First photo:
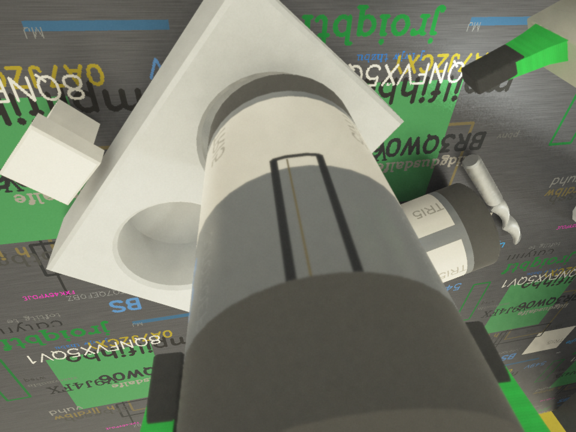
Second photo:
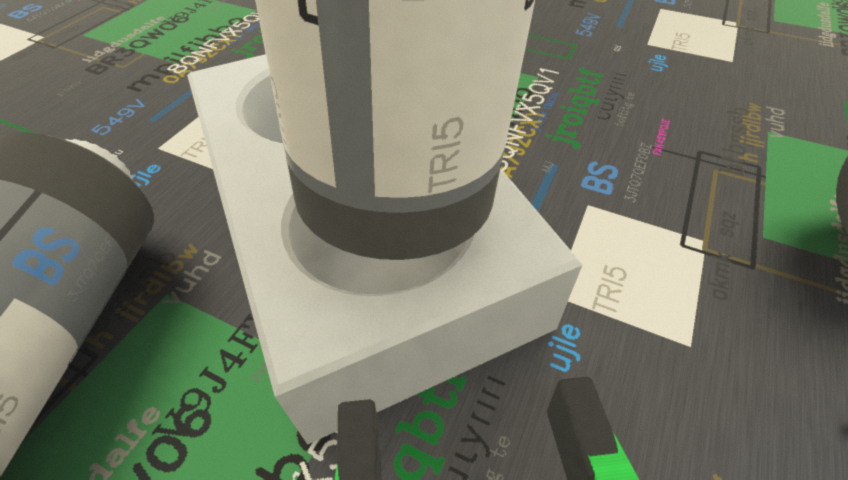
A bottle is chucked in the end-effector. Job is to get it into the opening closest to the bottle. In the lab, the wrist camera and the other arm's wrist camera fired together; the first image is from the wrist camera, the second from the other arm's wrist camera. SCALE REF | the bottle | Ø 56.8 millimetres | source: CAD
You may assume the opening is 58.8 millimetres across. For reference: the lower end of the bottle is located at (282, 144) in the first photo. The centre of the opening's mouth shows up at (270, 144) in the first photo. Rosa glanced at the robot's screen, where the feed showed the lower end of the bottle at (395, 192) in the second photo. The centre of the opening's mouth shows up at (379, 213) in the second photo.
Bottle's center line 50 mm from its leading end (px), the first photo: (298, 226)
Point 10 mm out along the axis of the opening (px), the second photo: (376, 191)
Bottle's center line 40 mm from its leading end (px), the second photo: (396, 57)
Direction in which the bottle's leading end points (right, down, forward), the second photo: [-0.05, 0.70, 0.71]
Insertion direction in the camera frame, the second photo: [0.02, 0.63, 0.77]
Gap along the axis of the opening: 0.0148 m
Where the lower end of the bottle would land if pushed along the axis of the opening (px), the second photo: (398, 225)
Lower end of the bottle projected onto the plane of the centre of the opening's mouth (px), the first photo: (274, 127)
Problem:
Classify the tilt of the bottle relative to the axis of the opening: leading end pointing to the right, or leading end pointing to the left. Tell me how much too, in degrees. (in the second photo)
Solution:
Left, 4°
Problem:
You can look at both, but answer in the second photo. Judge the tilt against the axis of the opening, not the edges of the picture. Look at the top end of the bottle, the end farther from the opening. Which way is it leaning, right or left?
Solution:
Right
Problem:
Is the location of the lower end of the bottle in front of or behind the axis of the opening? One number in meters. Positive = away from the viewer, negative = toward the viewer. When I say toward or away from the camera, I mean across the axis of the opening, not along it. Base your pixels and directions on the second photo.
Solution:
-0.0060
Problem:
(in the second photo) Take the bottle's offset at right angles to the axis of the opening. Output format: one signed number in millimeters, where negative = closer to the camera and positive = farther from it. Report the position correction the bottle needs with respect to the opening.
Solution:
6.0
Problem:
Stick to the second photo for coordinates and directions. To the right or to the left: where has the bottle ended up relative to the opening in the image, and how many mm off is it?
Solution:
To the right, 5.4 mm
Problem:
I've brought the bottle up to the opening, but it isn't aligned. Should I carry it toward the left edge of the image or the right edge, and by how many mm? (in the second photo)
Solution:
The left edge, 5.4 mm
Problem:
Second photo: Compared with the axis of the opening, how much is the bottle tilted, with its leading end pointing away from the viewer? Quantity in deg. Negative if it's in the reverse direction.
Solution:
-5
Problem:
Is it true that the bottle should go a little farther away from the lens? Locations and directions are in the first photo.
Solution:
Yes
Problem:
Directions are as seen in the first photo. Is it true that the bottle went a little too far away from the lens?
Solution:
No
